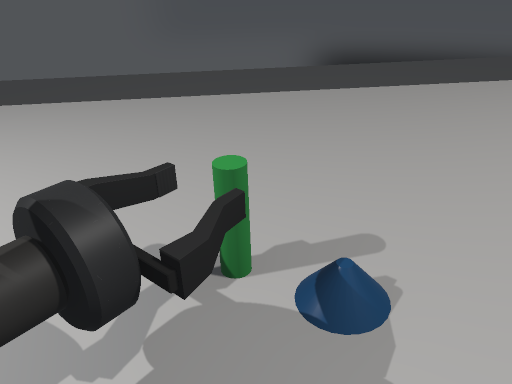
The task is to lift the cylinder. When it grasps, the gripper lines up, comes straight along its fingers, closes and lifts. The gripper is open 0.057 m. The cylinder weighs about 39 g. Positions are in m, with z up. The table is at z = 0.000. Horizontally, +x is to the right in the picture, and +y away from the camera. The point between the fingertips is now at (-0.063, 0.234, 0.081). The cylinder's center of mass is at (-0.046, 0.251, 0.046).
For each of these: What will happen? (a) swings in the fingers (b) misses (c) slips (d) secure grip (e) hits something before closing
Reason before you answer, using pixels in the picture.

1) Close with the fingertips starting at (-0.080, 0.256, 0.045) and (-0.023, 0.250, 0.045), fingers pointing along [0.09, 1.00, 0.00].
Open fingertips: (189, 217) and (264, 219)
Their height above the table: 0.045 m
Way in: clear.
The fingers overlap it by 0.014 m from their tips.
Width at the pads: 0.024 m
Once gripped, the pads press on it head-on.
Weight: about 39 g
Center of mass: (233, 219)
The pads can hold that.
Answer: d
